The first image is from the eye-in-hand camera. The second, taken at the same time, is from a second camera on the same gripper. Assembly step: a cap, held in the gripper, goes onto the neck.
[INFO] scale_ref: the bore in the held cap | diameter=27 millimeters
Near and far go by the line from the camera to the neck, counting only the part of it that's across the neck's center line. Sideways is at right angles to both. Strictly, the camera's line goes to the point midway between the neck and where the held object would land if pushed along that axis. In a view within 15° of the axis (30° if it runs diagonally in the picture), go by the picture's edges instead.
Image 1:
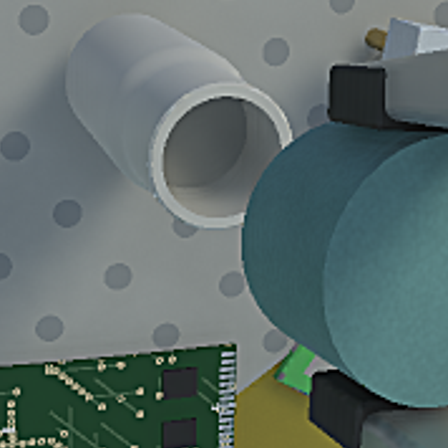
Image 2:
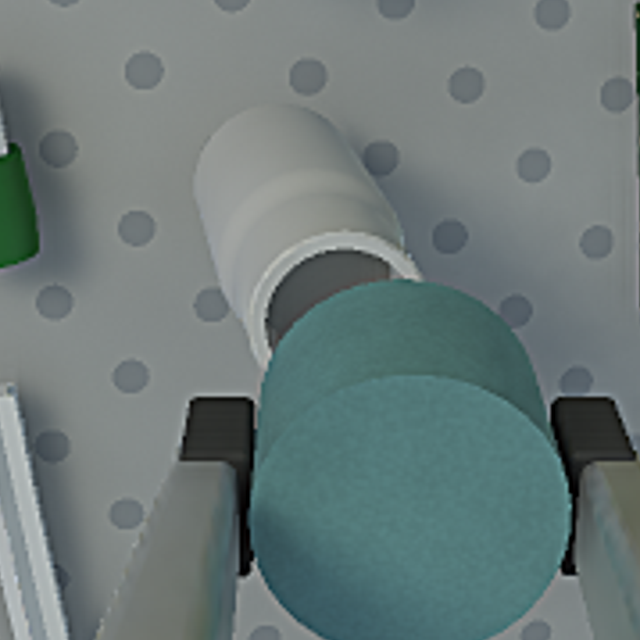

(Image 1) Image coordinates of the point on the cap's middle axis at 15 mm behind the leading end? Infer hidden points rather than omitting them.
(403, 255)
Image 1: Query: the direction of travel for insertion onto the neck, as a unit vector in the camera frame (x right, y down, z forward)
[-0.24, -0.12, 0.96]
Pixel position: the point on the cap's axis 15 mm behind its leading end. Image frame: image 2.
(405, 470)
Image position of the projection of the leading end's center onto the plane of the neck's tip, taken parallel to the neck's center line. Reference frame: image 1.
(251, 157)
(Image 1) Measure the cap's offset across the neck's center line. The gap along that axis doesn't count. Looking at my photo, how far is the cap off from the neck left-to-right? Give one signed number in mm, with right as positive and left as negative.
+5 mm
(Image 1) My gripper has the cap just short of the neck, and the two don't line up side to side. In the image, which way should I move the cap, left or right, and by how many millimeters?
Left, 5 mm
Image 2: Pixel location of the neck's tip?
(340, 320)
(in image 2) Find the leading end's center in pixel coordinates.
(399, 410)
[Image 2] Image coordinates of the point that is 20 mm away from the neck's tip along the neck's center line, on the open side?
(367, 378)
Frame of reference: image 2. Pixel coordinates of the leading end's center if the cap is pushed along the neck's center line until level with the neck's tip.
(339, 287)
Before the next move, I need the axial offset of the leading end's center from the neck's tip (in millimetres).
41
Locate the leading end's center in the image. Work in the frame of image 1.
(351, 235)
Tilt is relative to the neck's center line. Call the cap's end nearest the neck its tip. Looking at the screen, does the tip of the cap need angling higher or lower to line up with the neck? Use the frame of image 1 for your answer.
Higher
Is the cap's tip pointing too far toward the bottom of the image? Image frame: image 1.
Yes
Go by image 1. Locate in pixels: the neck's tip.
(222, 158)
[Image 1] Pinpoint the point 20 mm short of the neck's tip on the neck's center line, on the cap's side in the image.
(264, 193)
